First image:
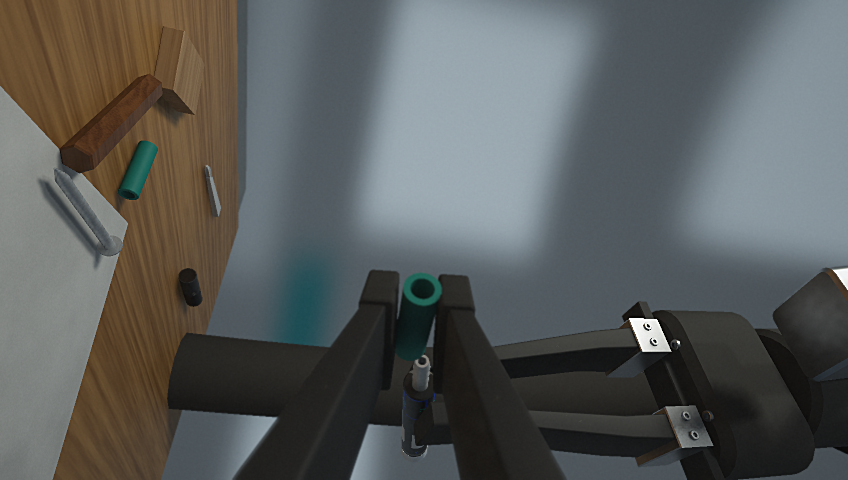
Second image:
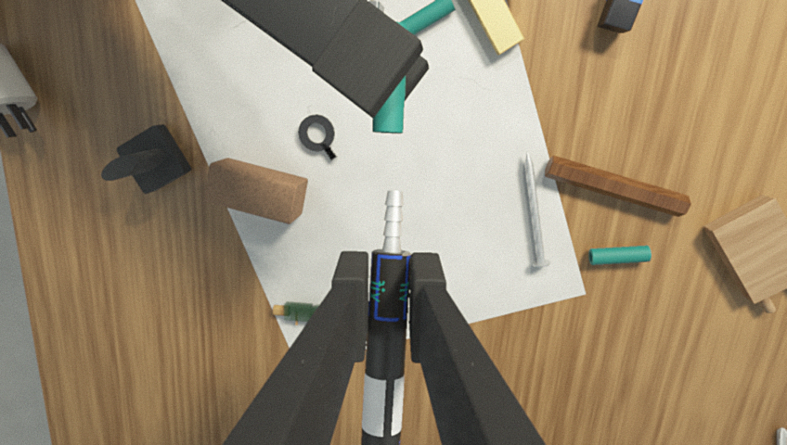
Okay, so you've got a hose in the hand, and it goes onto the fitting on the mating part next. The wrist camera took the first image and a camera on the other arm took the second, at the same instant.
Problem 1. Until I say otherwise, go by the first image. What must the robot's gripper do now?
Tilt the hose's tail end 5 degrees left, pivoting on its leading end. Move the hose 5 mm right and 4 mm away from the camera. Then slide it straight on.
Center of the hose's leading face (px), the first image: (409, 346)
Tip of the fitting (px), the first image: (422, 361)
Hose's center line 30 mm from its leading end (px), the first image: (420, 297)
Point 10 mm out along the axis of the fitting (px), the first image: (423, 348)
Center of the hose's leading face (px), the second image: (387, 132)
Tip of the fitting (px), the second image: (395, 190)
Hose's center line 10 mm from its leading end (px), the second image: (388, 102)
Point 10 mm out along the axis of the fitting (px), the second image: (396, 160)
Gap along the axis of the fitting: 19 mm
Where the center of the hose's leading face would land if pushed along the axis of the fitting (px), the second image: (384, 190)
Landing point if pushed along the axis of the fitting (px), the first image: (408, 371)
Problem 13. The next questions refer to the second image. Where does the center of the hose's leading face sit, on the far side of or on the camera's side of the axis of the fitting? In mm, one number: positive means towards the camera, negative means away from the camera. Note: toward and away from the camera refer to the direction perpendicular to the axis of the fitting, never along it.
-5
